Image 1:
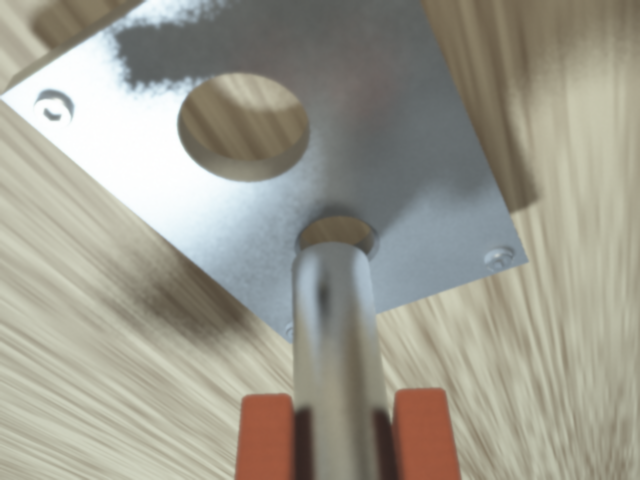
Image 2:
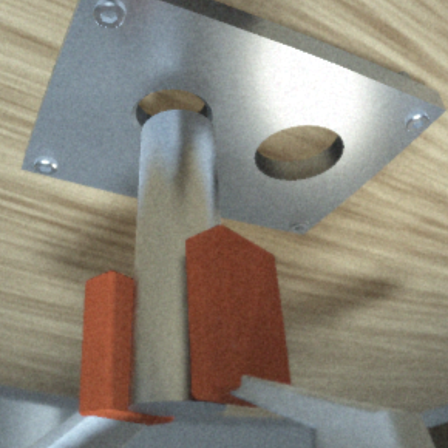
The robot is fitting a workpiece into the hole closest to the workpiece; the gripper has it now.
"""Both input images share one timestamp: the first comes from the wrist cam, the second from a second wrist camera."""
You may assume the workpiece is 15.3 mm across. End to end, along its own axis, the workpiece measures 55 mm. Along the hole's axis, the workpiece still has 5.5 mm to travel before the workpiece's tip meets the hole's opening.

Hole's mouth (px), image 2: x=171, y=117
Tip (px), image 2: x=178, y=134
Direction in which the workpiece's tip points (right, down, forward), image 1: [-0.05, -0.74, 0.67]
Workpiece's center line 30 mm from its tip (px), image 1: x=341, y=411
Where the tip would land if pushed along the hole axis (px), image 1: x=328, y=246
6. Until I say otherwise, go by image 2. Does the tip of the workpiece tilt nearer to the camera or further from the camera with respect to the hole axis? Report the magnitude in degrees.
0 degrees
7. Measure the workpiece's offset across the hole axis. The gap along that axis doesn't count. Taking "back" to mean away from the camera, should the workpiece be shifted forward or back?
back
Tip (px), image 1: x=329, y=267
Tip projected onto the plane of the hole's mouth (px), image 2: x=178, y=114
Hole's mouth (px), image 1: x=337, y=246
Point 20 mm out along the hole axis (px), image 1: x=345, y=329
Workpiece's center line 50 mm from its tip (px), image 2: x=178, y=379
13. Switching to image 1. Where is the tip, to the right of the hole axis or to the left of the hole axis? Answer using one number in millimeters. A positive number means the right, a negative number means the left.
-2
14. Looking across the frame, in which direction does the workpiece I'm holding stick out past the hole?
To the left.
